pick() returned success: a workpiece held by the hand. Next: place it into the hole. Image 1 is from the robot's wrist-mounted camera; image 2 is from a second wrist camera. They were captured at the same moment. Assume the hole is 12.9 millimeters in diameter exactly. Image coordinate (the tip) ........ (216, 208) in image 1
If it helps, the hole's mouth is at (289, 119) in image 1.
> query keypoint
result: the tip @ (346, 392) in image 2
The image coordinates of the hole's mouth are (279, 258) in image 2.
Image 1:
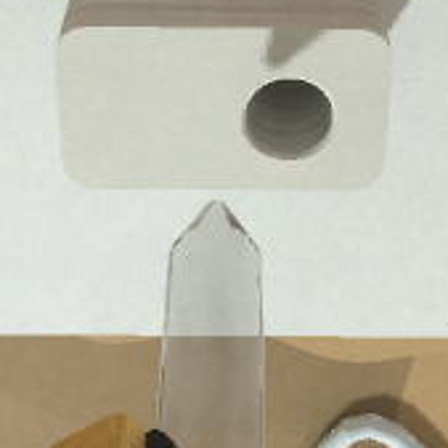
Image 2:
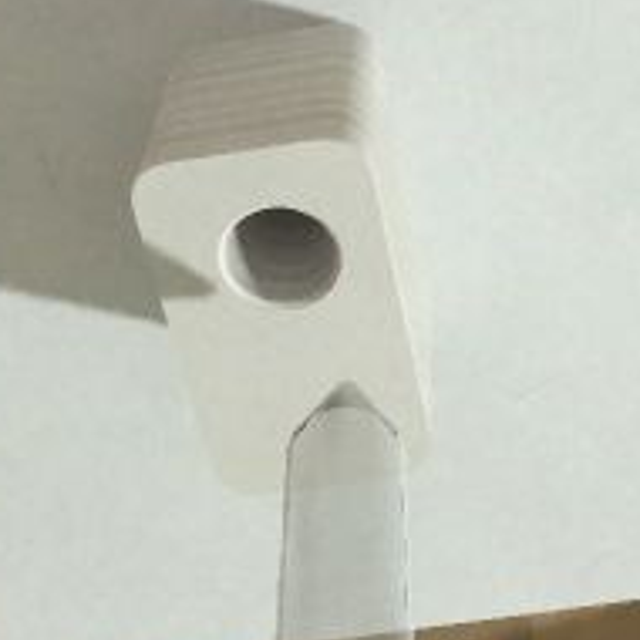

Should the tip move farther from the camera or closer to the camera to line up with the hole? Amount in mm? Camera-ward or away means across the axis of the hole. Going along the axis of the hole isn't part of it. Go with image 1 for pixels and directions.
Closer, 6.2 mm
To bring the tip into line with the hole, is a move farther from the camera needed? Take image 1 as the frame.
No
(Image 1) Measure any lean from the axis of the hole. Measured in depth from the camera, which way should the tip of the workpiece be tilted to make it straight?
Away from the camera
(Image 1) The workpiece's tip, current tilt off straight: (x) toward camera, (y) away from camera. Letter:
x
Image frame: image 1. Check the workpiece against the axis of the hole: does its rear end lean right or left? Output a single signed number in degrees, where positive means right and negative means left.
0
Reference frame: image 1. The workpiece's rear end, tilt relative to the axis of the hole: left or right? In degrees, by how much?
0°
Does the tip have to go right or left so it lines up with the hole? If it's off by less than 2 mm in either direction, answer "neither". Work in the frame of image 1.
Right
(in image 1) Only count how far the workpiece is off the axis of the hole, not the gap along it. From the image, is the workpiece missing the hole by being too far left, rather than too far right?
Yes
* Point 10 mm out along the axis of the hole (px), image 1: (291, 157)
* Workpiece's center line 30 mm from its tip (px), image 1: (212, 368)
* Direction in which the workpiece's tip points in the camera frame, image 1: [-0.01, -0.50, 0.86]
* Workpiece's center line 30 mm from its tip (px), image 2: (344, 582)
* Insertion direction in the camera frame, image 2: [-0.01, -0.47, 0.88]
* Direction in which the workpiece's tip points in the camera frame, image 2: [-0.05, -0.45, 0.89]
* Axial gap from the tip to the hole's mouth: 13.2 mm
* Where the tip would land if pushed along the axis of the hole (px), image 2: (352, 323)
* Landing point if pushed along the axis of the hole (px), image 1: (218, 155)
